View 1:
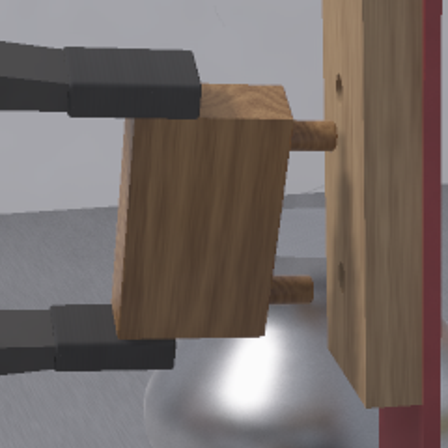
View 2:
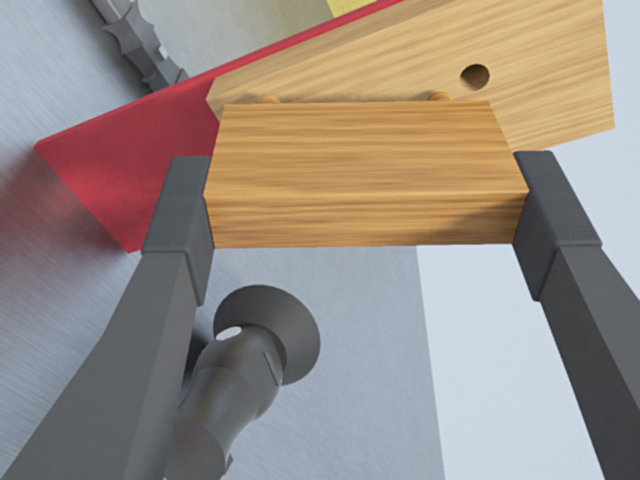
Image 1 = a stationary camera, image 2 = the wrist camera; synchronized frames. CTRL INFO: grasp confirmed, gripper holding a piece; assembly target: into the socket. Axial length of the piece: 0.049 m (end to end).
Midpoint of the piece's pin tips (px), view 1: (322, 215)
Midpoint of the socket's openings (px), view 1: (340, 185)
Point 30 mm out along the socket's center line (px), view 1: (218, 190)
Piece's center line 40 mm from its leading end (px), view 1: (161, 214)
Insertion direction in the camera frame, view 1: [0.96, -0.07, 0.26]
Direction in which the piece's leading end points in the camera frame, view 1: [0.95, -0.03, 0.31]
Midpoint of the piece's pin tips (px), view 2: (353, 103)
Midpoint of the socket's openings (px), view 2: (391, 106)
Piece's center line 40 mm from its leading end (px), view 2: (361, 194)
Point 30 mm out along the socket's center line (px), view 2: (394, 168)
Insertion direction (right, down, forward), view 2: [0.06, -0.67, 0.74]
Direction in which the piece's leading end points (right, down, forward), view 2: [0.00, -0.68, 0.73]
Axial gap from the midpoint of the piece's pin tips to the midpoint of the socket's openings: 3.4 mm
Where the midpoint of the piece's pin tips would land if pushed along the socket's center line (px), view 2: (353, 97)
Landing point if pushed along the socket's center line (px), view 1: (336, 214)

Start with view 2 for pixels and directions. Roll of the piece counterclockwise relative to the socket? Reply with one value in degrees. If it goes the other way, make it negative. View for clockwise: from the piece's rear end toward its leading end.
-22.7

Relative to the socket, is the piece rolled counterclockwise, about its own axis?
No

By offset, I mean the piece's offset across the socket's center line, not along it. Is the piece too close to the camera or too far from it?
Too close

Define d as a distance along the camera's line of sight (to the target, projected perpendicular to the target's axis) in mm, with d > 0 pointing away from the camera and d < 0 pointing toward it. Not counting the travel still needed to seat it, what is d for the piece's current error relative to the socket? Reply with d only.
-3.1

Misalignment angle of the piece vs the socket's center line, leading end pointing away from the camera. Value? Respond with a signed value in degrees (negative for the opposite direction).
-0.9

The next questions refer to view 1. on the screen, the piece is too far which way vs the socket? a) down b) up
a

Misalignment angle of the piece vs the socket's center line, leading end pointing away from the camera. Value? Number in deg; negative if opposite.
+2.9

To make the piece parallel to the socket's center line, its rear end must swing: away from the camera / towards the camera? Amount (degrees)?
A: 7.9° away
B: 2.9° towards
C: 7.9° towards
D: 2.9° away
D
